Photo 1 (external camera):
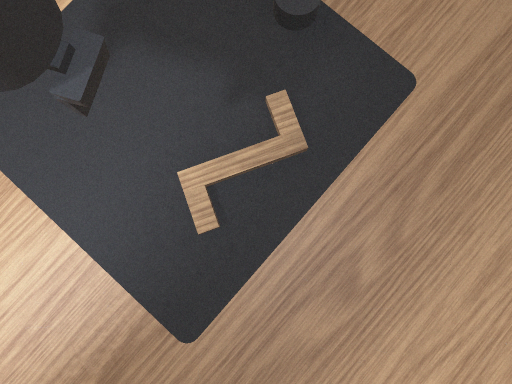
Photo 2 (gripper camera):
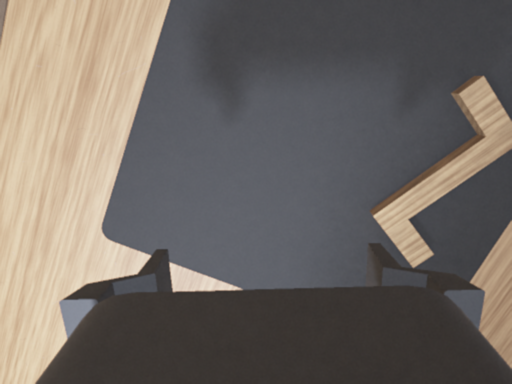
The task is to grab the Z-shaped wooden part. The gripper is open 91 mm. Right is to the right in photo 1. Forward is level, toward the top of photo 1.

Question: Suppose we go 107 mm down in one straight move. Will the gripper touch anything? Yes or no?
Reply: No
